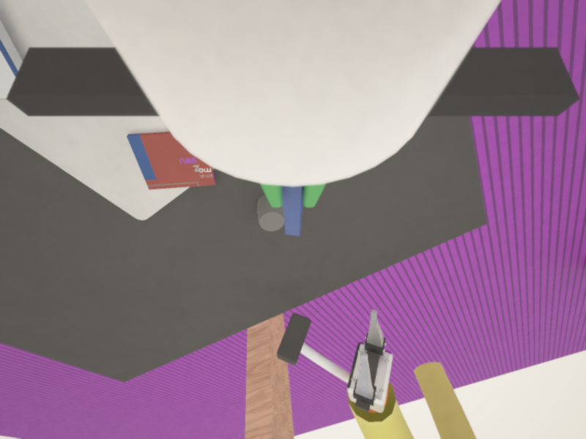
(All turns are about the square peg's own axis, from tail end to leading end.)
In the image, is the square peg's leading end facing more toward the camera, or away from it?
away
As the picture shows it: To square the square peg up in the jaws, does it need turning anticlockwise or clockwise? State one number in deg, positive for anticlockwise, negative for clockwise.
+9
